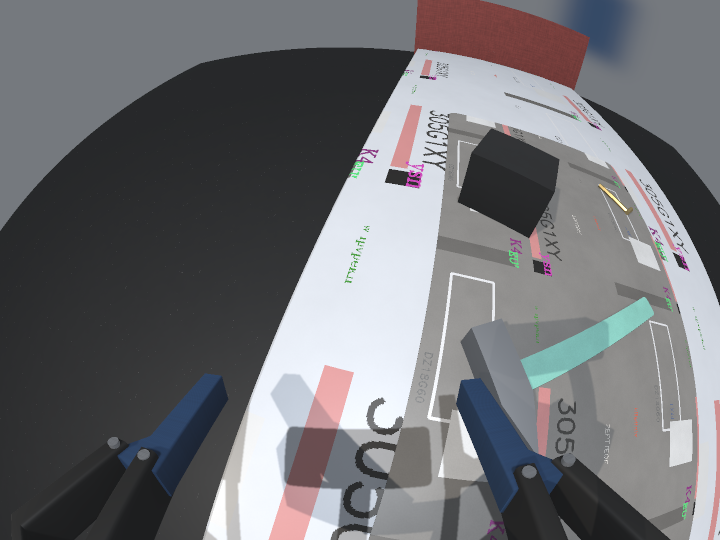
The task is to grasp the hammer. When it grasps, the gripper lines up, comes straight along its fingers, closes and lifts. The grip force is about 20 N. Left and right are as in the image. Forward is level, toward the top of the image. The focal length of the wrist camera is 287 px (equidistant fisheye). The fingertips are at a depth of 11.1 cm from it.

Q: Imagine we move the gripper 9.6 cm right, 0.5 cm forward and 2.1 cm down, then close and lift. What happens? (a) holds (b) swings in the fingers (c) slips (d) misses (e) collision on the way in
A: a

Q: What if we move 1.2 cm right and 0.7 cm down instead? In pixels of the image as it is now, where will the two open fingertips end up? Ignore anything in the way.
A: (254, 394) and (476, 393)

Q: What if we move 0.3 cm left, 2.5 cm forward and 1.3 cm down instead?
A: (238, 346) and (439, 349)

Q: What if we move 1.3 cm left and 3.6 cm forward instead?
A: (216, 317) and (422, 321)
